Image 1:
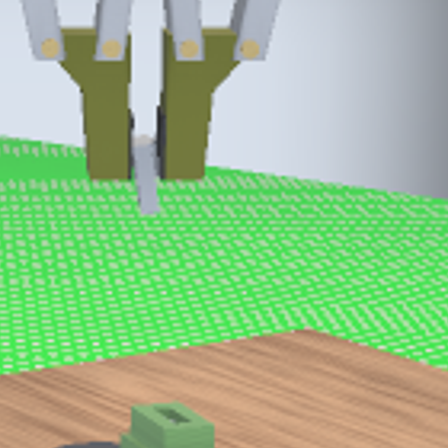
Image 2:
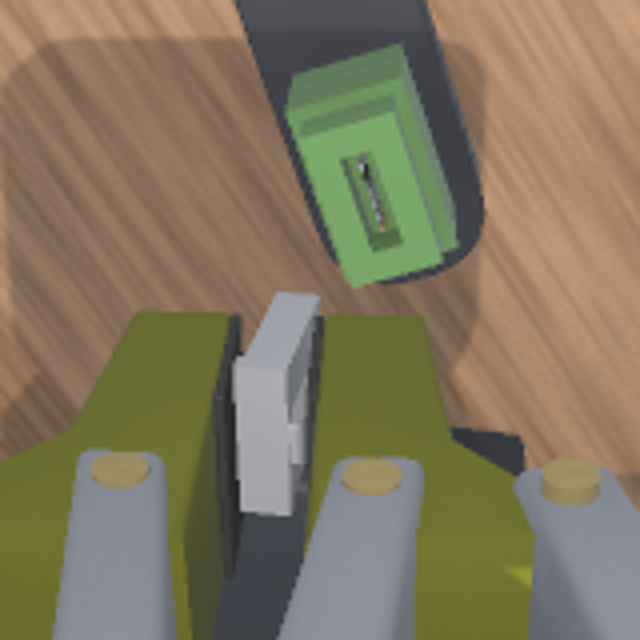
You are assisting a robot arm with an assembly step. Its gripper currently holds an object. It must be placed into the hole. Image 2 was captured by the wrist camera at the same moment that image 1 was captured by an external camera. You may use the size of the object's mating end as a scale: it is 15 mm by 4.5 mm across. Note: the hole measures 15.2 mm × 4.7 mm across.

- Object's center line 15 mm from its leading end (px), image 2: (268, 428)
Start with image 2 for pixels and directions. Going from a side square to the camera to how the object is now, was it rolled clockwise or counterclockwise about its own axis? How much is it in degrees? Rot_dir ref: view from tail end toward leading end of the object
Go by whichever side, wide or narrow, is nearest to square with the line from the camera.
Counterclockwise, 21°
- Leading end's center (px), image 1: (149, 208)
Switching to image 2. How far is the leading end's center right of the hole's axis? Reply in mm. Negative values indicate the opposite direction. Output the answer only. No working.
-7
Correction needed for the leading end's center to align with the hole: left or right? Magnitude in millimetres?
Right, 7 mm
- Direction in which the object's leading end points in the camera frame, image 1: [0.14, 0.95, 0.27]
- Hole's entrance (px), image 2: (372, 202)
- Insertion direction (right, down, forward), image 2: [-0.01, -0.25, 0.97]
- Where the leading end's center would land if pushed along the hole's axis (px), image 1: (144, 410)
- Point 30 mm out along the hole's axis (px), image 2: (368, 296)
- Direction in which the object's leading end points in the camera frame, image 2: [0.14, -0.25, 0.96]
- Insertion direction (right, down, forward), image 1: [-0.01, 0.96, 0.27]
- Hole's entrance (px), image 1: (172, 415)
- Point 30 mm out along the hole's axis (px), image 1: (174, 302)
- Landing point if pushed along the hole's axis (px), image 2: (323, 171)
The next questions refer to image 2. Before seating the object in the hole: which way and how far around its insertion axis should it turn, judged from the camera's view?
counterclockwise 18°
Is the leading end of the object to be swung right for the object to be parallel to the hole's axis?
No
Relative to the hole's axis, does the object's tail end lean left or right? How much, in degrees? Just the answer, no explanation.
Left, 8°
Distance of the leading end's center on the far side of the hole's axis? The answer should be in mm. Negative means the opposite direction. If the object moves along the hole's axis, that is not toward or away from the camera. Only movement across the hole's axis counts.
-4
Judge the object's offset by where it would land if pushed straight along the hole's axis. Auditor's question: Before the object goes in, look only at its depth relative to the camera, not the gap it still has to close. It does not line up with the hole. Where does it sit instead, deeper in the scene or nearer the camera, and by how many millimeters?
Nearer the camera, 4 mm
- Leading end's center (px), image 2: (300, 355)
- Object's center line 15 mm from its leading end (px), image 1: (141, 151)
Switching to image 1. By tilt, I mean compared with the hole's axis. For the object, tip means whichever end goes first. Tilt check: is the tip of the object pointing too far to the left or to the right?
right
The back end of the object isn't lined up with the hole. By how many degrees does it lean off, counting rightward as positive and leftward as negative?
-8°
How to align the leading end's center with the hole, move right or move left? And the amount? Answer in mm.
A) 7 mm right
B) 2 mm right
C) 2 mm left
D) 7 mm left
A
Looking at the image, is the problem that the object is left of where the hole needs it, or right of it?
It's left of it.
